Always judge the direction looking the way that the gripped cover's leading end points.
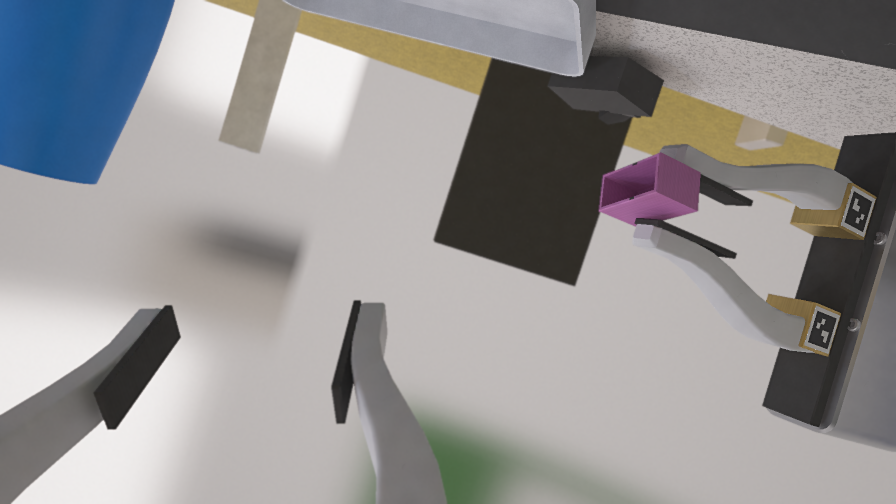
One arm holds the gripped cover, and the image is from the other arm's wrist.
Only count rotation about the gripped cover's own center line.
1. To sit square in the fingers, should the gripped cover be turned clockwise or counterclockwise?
Counterclockwise
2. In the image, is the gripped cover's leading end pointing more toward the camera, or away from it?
Toward
